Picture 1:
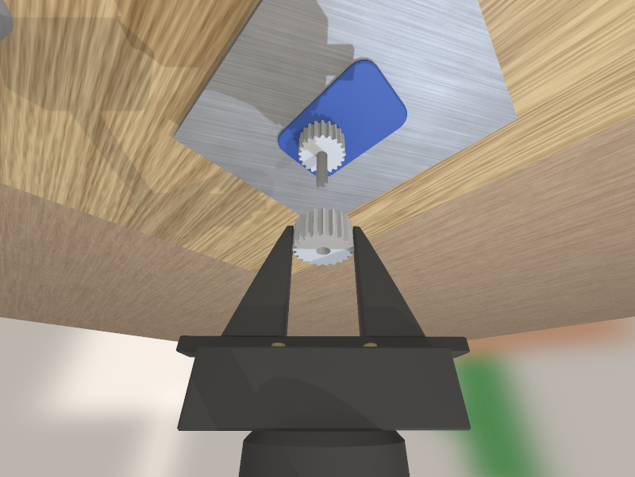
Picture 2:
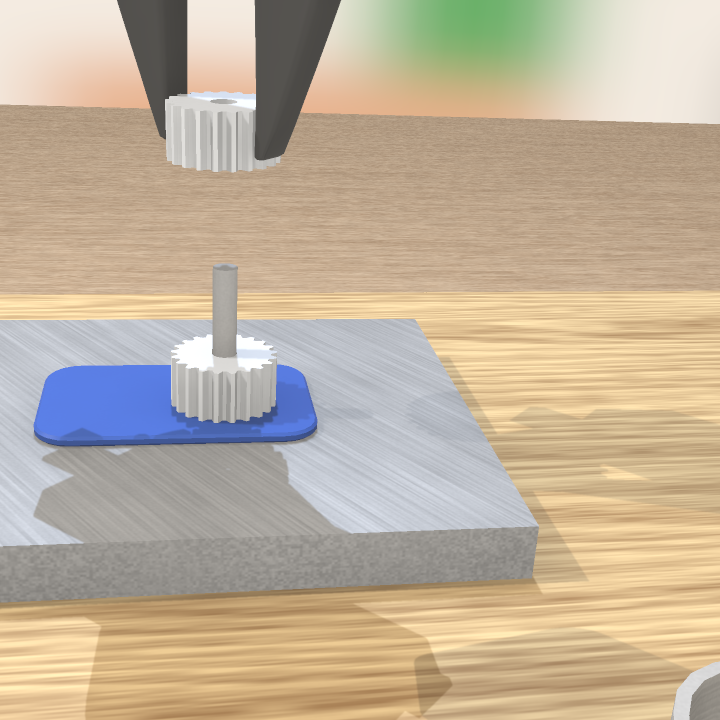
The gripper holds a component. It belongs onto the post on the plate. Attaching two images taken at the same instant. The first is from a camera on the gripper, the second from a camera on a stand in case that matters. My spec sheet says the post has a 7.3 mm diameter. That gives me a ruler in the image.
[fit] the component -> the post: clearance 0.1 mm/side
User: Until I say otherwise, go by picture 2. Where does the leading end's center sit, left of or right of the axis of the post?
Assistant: left
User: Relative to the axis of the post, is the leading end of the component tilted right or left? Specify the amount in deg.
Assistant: right, 1°
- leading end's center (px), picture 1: [323, 226]
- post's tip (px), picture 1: [322, 185]
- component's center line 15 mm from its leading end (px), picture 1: [323, 249]
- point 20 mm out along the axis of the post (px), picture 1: [322, 210]
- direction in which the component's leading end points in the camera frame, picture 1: [0.00, -0.83, 0.56]
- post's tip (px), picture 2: [225, 267]
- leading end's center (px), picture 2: [224, 158]
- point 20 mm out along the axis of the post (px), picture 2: [226, 200]
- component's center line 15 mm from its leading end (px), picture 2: [223, 104]
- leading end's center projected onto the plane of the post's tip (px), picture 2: [223, 266]
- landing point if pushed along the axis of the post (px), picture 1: [322, 184]
